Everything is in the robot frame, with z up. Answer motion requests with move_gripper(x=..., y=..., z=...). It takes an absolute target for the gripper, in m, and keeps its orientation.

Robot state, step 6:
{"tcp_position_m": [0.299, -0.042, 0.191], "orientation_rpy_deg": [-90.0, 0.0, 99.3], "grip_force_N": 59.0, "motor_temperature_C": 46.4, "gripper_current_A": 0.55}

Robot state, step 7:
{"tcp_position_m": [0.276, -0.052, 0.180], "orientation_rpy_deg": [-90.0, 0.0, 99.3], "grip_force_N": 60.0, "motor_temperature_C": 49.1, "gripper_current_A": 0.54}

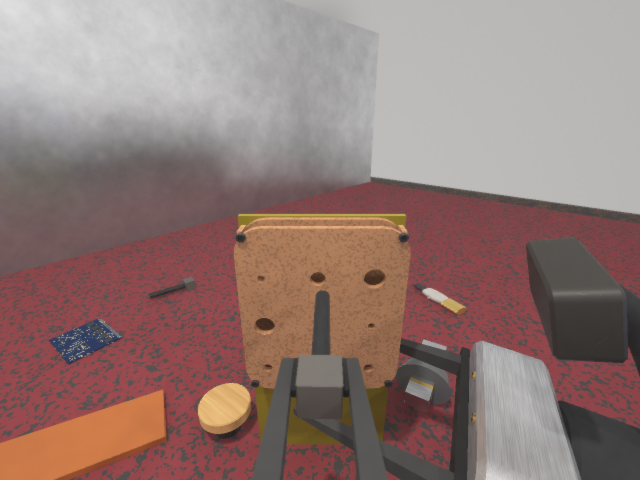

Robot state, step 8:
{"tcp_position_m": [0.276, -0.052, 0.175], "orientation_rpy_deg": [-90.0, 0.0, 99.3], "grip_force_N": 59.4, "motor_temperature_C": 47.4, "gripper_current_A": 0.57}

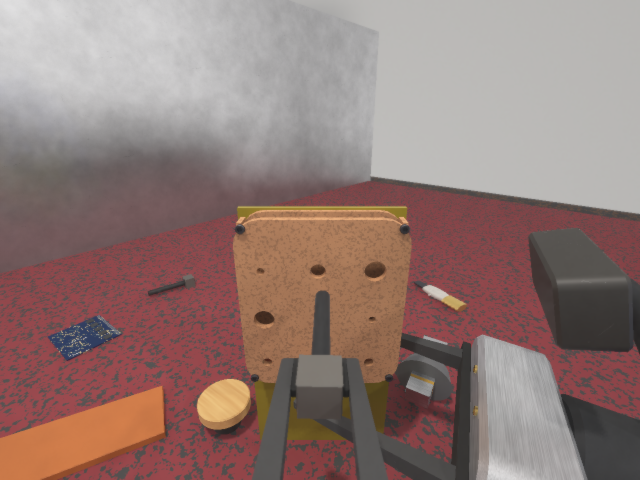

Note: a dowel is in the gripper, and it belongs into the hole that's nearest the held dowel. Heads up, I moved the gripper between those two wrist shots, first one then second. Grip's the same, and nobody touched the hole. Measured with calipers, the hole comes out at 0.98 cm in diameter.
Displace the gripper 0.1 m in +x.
move_gripper(x=0.376, y=-0.052, z=0.175)
